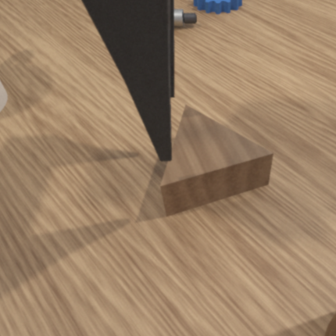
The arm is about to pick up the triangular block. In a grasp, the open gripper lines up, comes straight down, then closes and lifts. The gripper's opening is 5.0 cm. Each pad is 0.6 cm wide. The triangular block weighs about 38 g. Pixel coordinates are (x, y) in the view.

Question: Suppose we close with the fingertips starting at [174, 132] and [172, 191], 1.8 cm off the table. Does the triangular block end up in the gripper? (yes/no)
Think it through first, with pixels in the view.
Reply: Way in: a finger hits the triangular block at [165, 180].
Answer: no
